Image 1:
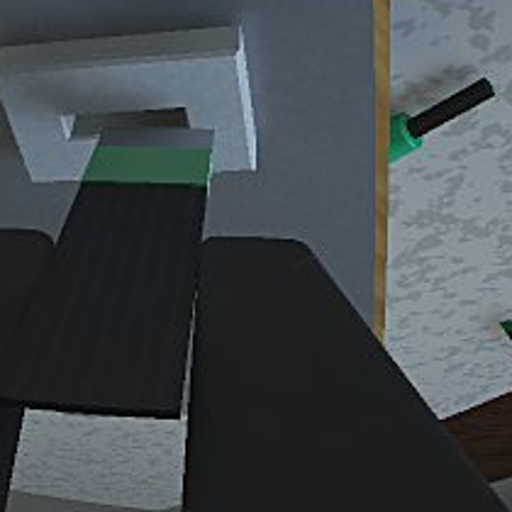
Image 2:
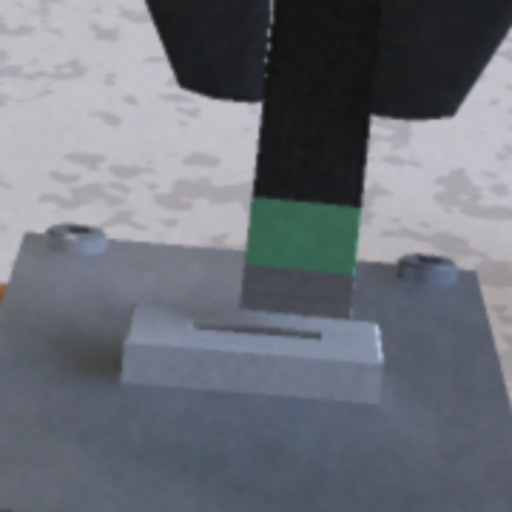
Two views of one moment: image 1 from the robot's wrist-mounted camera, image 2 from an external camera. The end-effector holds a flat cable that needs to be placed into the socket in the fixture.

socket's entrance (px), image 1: [124, 124]
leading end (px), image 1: [159, 133]
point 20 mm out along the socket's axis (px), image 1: [90, 298]
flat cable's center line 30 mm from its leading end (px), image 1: [98, 359]
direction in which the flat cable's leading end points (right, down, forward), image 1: [0.02, -0.35, 0.93]
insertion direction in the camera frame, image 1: [0.02, -0.59, 0.81]
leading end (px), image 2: [294, 313]
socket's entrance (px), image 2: [254, 329]
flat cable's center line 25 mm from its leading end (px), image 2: [324, 37]
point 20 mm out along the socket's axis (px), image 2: [275, 110]
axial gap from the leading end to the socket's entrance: 1.7 mm
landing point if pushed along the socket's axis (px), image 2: [293, 332]
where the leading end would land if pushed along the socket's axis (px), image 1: [161, 120]
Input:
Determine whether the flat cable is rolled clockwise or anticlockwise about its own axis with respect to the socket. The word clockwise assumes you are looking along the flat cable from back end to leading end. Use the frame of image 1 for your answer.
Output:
clockwise
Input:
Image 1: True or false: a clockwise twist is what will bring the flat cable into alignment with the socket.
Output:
False
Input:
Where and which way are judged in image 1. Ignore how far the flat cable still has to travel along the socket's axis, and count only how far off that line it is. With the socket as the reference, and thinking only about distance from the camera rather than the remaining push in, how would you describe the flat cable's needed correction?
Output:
Further from the camera
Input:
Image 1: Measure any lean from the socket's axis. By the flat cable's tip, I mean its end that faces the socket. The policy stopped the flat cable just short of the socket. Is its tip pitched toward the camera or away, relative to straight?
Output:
Its tip is pitched away from the camera.
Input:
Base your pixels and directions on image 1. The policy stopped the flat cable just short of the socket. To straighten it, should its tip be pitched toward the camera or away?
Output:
Its tip should be pitched toward the camera.
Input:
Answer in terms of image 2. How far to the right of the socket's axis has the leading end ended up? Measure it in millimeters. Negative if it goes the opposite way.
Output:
3.4
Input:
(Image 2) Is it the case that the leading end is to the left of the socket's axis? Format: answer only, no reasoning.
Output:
no
